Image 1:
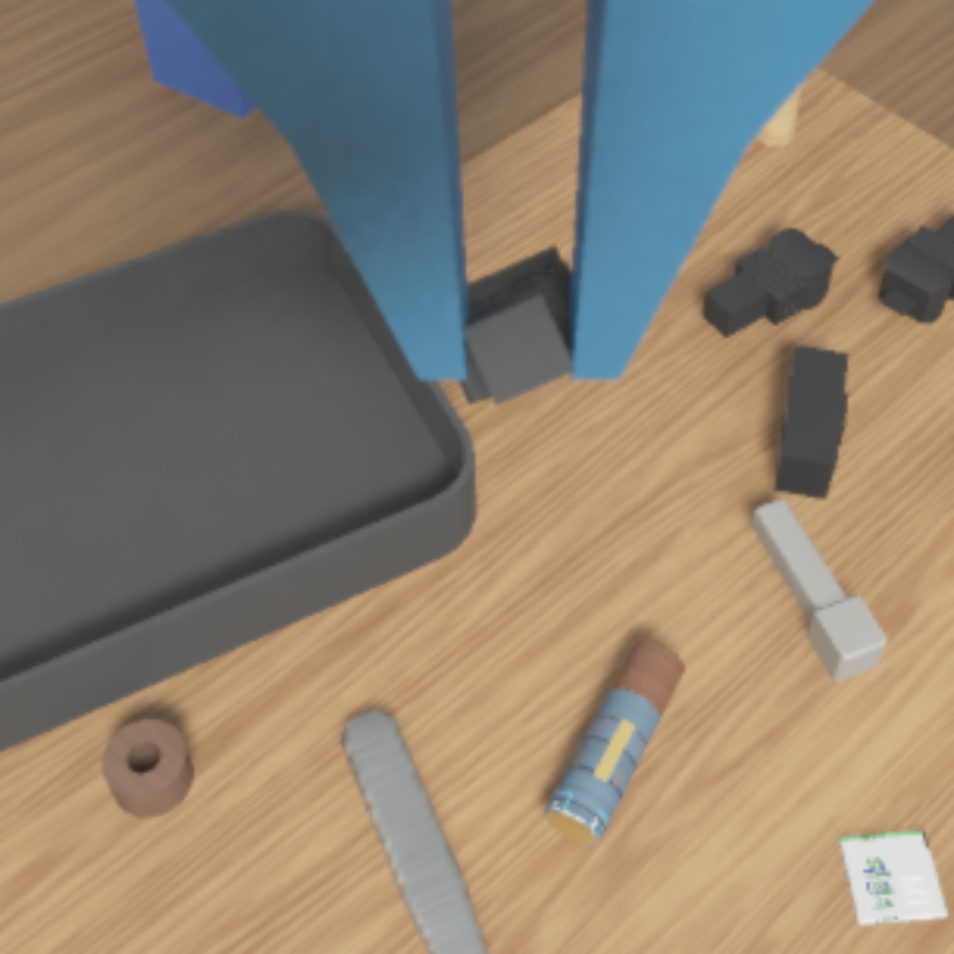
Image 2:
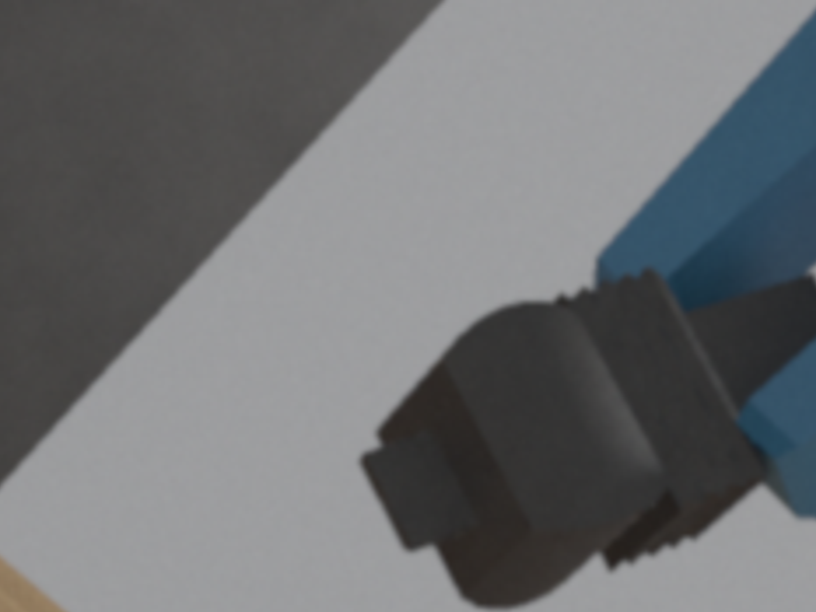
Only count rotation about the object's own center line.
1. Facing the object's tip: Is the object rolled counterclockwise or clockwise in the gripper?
clockwise
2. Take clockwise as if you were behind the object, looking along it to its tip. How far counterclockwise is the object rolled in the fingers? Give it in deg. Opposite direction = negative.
24.0
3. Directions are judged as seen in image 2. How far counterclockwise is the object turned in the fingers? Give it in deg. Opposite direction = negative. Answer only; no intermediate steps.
-24.0
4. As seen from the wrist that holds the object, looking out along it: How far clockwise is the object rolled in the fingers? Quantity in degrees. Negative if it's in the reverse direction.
-24.0
